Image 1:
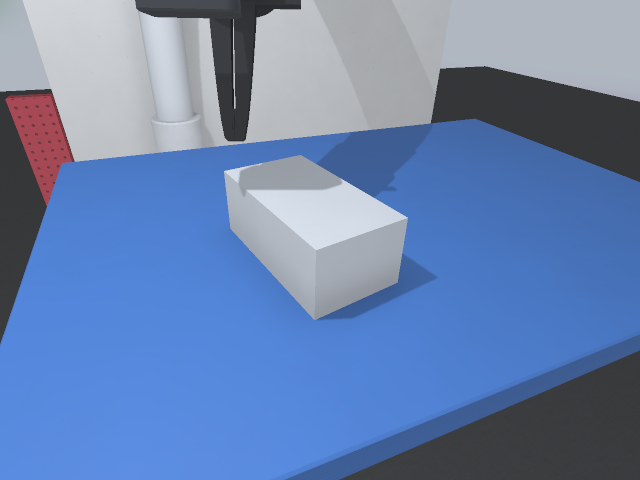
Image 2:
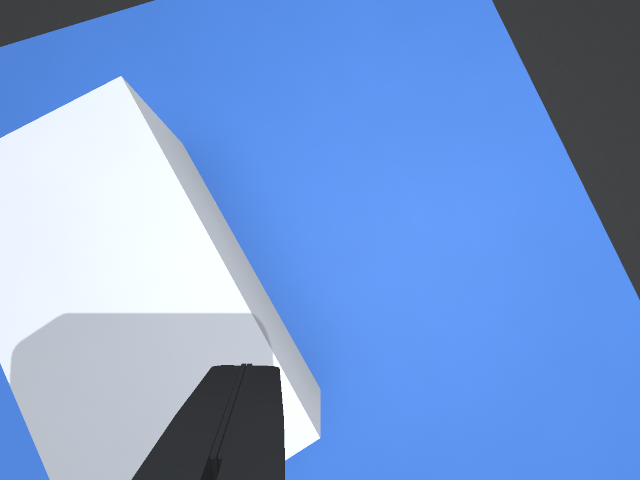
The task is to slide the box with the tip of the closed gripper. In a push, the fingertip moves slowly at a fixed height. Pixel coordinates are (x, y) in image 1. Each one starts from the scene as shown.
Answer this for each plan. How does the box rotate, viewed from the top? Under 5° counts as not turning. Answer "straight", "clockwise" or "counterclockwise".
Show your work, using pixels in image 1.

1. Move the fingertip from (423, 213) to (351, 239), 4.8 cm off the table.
Center of mass: (306, 224)
Looking along the push, its line passes 6.2 cm left of the center of mass.
Pushing on the left turns it clockwise.
Answer: clockwise

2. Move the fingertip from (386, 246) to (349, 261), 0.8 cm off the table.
Center of mass: (306, 224)
Looking along the push, its line passes 4.3 cm left of the center of mass.
Pushing on the left turns it clockwise.
Answer: clockwise

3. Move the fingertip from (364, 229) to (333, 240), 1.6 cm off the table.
Center of mass: (306, 224)
Looking along the push, its line passes 1.5 cm left of the center of mass.
Pushing on the left turns it clockwise.
Answer: clockwise
